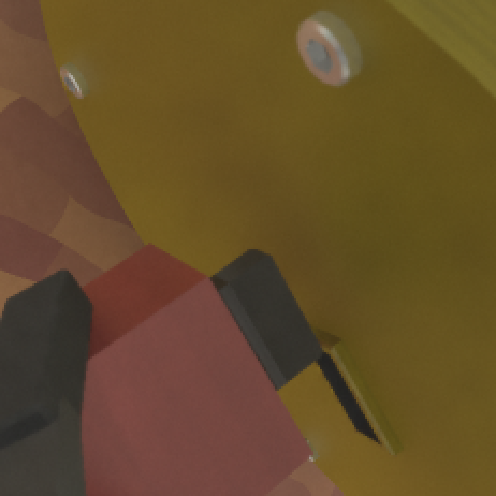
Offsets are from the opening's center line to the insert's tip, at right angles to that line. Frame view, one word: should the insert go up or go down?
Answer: down
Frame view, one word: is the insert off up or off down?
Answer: up
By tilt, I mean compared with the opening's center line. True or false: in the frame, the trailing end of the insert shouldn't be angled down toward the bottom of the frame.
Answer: False
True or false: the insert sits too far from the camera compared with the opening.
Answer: False
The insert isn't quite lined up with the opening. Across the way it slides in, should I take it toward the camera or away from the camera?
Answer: away
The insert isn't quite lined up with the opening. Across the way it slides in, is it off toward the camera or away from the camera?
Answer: toward
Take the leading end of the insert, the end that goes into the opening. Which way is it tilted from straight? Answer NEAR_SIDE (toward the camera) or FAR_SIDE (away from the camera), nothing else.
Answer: NEAR_SIDE
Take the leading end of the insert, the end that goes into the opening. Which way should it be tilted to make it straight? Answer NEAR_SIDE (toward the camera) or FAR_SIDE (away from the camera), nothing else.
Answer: FAR_SIDE
